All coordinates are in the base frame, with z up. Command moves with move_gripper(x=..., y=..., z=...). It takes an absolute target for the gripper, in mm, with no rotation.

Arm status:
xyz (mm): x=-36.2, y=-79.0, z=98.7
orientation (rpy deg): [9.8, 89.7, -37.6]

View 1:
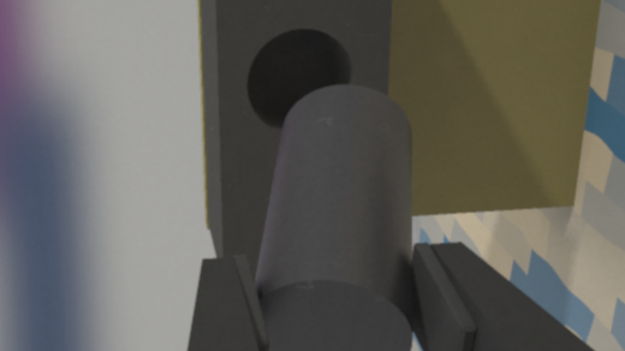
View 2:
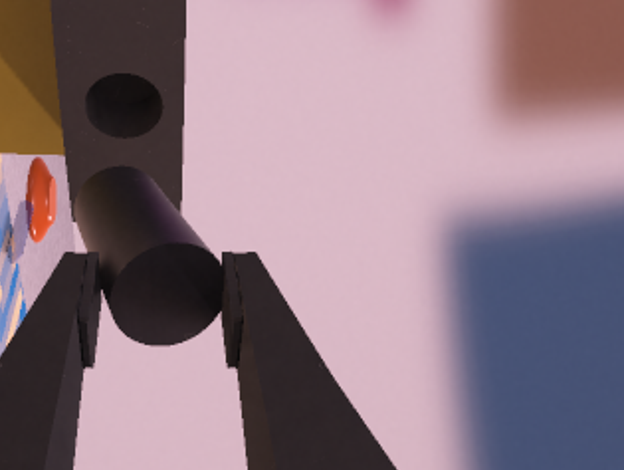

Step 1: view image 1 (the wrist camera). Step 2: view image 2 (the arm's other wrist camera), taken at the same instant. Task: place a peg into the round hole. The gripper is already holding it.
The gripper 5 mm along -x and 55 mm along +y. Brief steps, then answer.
Now at x=-36.2, y=-79.0, z=98.7
Move by x=-5.0, y=55.0, z=0.0
x: -36.2 - 5.0 = -41.2
y: -79.0 + 55.0 = -24.0
z: 98.7 + 0.0 = 98.7
Final answer: move_gripper(x=-41.2, y=-24.0, z=98.7)
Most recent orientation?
[9.8, 89.7, -37.6]
